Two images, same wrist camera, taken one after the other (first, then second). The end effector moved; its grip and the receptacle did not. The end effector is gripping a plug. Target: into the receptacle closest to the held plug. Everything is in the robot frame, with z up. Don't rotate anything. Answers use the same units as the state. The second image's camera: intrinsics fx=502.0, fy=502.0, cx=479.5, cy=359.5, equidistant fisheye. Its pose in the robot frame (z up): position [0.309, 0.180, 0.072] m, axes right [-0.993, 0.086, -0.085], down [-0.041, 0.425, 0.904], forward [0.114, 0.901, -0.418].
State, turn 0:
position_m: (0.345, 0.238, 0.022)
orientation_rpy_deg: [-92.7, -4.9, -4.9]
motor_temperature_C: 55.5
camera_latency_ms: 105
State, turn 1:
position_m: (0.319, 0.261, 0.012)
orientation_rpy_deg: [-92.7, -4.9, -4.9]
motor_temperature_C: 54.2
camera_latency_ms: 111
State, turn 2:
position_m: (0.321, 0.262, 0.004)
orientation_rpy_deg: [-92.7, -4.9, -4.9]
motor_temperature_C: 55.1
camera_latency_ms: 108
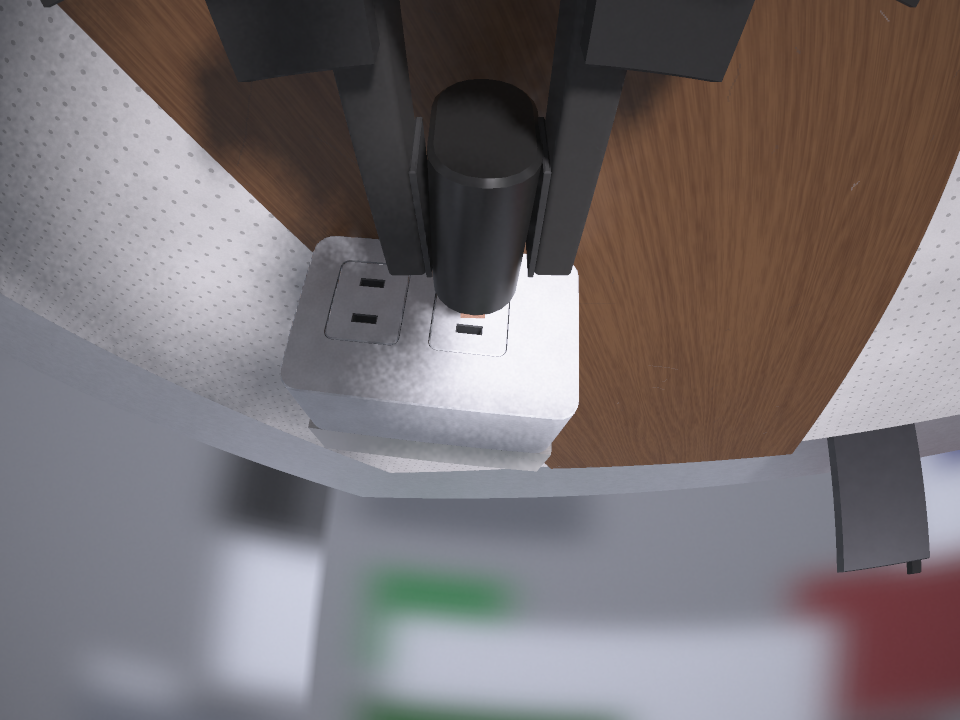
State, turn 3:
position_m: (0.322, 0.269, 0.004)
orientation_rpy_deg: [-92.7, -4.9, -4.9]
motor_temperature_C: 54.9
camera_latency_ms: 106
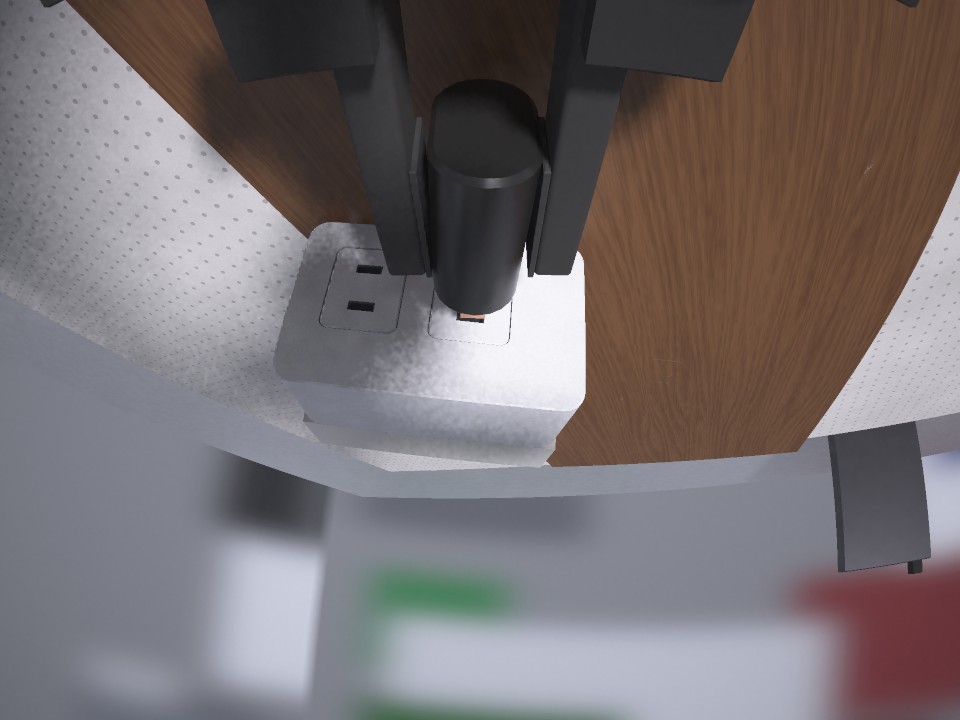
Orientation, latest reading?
[-92.7, -4.9, -4.9]

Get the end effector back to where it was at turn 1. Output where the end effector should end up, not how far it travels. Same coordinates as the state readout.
(0.319, 0.261, 0.012)
